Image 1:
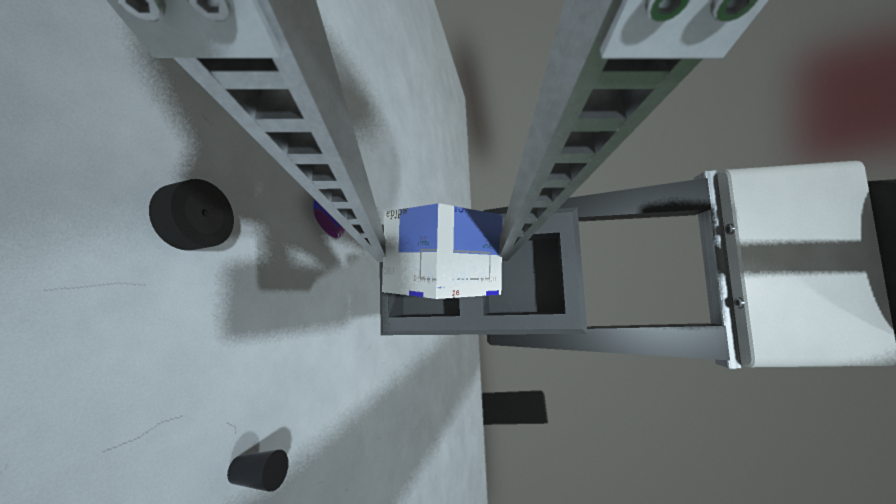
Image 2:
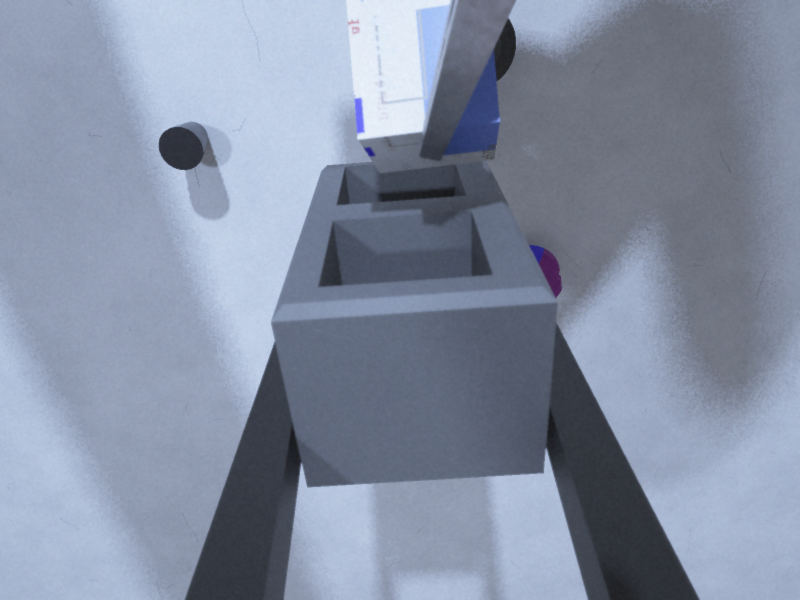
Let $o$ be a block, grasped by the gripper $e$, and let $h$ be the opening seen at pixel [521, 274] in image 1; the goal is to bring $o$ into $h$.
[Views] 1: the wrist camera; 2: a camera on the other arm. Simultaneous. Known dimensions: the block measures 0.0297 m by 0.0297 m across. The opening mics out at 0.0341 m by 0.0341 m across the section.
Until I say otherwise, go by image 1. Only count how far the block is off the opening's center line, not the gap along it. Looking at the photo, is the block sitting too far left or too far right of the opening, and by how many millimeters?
Too far left, 18.3 mm

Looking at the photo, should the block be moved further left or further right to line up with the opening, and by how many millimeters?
Further right, 18.3 mm

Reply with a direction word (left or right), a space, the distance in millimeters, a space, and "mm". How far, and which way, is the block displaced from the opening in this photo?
left 18.3 mm

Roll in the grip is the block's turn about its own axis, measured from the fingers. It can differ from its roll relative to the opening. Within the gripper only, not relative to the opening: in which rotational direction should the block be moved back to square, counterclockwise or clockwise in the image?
Counterclockwise

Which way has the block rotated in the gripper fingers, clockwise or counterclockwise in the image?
Clockwise

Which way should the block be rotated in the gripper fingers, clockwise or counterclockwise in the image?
Counterclockwise

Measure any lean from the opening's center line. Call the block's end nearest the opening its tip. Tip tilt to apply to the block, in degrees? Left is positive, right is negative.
+32°

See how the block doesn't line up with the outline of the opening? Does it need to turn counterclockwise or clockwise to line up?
counterclockwise

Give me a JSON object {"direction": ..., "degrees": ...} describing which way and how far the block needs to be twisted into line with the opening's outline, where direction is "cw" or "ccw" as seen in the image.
{"direction": "ccw", "degrees": 6}

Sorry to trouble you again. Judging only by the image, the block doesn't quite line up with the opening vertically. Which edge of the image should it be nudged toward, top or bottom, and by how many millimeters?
Bottom, 7.6 mm

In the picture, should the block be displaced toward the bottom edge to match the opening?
Yes

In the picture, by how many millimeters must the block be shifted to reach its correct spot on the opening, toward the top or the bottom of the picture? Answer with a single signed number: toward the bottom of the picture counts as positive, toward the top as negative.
+7.6 mm

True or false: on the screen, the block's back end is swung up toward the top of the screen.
False

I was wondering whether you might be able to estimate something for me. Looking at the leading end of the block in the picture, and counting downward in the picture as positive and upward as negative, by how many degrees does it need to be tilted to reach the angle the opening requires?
+2°
